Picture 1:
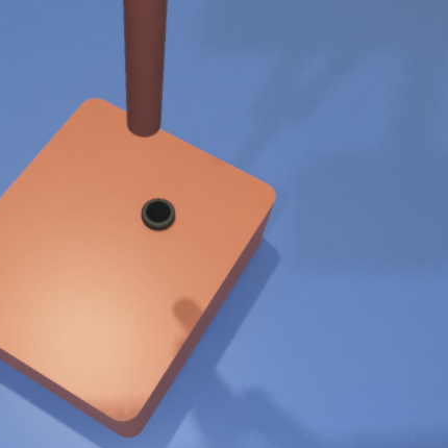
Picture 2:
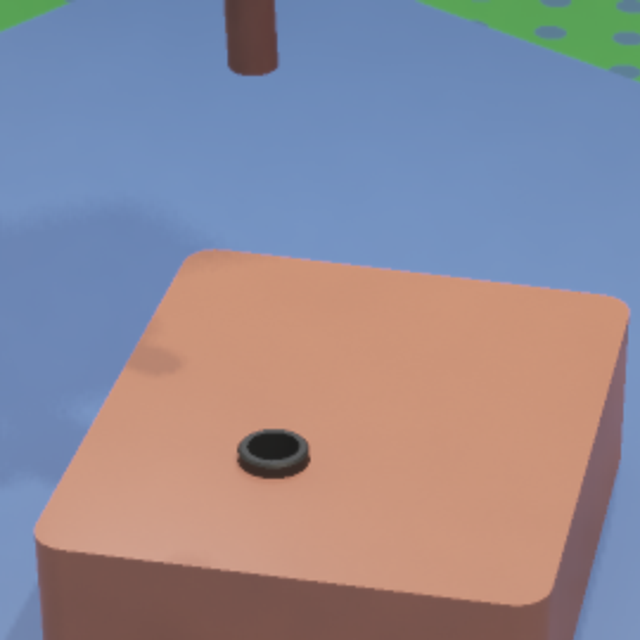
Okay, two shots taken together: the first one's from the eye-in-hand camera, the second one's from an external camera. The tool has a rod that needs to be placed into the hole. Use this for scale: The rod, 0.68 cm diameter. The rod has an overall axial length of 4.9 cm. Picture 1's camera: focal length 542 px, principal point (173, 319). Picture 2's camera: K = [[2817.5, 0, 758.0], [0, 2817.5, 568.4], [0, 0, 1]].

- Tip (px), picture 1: (143, 123)
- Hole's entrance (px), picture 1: (158, 211)
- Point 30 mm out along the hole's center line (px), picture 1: (157, 145)
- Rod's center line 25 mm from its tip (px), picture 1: (145, 12)
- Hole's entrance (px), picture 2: (273, 446)
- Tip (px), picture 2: (253, 65)
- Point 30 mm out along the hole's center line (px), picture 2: (269, 262)
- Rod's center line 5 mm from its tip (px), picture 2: (251, 31)
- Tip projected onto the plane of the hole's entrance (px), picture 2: (262, 396)
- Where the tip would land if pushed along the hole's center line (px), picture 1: (149, 251)
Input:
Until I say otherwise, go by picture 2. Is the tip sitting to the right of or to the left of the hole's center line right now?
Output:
Left
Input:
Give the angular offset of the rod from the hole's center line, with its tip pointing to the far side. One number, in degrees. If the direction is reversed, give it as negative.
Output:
1
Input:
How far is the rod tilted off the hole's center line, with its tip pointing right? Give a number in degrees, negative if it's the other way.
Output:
2
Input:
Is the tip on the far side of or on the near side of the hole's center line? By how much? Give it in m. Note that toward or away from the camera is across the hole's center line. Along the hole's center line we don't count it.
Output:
Far side, 0.014 m
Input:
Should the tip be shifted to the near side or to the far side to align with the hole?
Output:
Near side
